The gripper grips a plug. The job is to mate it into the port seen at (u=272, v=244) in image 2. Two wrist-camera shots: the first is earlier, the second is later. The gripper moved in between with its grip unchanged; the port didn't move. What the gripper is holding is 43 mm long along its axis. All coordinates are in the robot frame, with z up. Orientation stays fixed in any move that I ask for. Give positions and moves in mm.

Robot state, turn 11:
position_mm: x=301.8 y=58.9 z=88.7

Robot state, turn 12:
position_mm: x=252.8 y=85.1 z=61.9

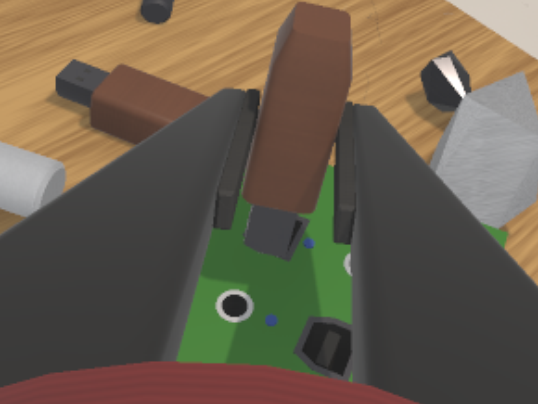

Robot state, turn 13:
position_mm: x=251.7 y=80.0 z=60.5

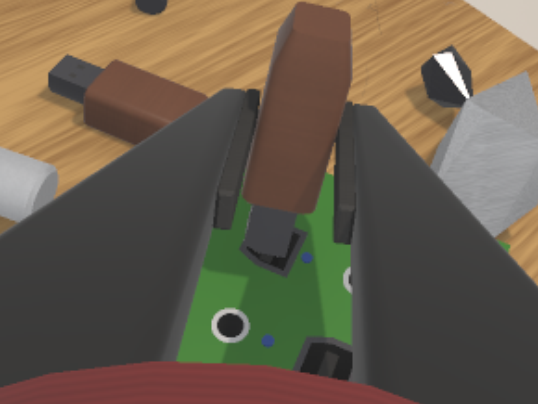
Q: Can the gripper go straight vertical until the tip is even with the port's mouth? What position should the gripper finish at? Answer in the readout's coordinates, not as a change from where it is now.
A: x=251.7 y=80.0 z=55.2
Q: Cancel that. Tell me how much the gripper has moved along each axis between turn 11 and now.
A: x=-50.1 y=21.1 z=-28.2
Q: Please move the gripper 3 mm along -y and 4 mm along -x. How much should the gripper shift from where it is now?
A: x=-4.0 y=-3.0 z=0.0
